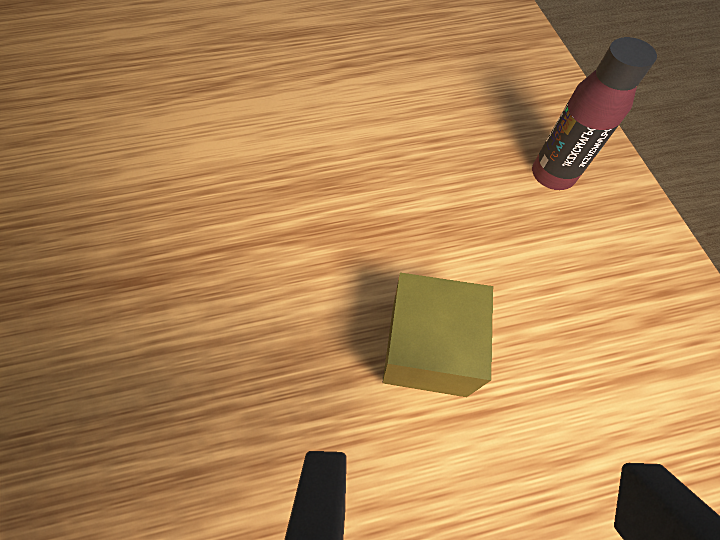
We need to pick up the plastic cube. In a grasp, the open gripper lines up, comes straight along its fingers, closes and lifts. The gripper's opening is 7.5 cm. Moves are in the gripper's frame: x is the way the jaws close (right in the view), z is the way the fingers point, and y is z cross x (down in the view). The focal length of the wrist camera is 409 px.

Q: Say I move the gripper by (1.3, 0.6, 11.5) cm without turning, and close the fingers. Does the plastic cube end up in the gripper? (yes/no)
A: yes

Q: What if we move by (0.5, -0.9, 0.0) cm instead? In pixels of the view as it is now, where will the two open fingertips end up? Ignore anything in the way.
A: (365, 454) and (637, 465)

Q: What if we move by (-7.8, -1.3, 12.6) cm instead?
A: (224, 313) and (352, 317)
